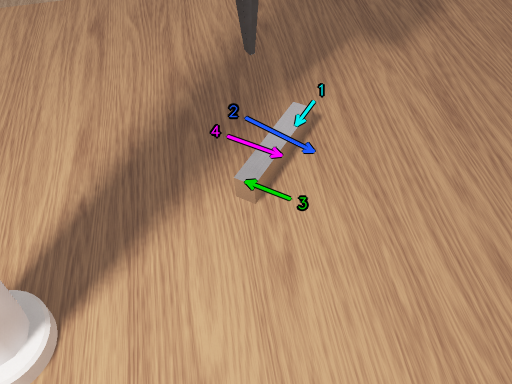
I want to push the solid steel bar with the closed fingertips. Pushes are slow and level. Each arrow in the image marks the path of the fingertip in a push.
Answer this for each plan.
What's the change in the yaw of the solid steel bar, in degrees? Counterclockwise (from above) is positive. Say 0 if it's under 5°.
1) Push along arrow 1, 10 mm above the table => 0
